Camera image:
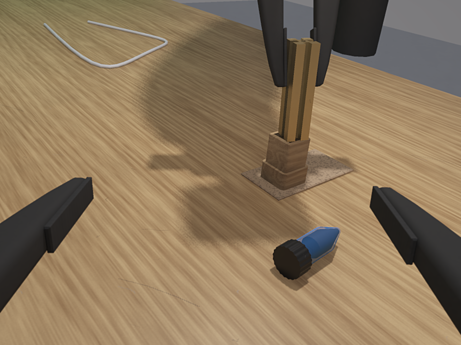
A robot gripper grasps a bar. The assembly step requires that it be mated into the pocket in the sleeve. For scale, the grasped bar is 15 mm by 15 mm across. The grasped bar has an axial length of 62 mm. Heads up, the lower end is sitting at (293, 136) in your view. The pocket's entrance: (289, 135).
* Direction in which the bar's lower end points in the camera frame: [-0.03, 0.87, 0.49]
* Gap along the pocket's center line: 0.7 mm

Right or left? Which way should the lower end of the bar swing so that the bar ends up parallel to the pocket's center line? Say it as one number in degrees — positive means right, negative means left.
-3
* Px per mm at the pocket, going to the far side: 0.6

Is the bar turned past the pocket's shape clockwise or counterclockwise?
clockwise

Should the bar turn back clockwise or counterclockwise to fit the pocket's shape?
counterclockwise
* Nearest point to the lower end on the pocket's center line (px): (290, 134)
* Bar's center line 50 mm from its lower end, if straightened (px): (305, 61)
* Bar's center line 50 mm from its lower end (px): (301, 60)

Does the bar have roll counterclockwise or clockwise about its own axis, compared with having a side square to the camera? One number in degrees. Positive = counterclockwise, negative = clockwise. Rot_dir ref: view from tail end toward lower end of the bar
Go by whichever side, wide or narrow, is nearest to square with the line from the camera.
26

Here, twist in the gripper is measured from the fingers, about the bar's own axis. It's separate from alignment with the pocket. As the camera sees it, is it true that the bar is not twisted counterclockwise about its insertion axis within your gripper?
No
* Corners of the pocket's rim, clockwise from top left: (273, 133), (289, 129), (306, 138), (289, 142)
